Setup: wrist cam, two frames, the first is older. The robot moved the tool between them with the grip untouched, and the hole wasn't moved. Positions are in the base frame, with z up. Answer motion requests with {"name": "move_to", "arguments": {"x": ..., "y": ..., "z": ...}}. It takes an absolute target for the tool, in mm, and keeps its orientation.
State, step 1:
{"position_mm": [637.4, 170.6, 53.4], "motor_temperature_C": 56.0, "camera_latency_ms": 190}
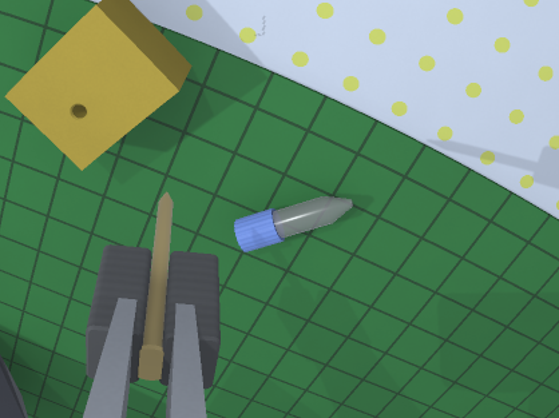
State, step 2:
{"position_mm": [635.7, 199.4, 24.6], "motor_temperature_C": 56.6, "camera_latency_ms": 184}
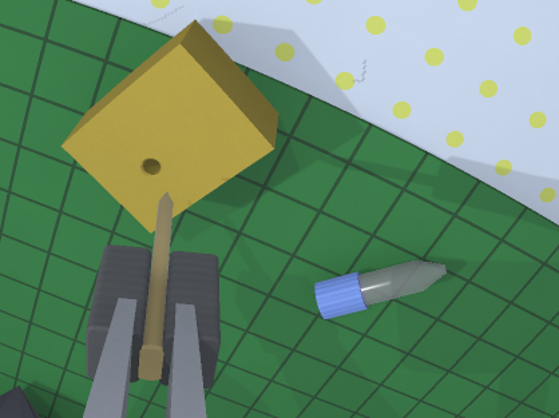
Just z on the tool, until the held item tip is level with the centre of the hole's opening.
{"name": "move_to", "arguments": {"x": 635.7, "y": 199.4, "z": 13.3}}
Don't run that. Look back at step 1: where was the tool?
[637.4, 170.6, 53.4]
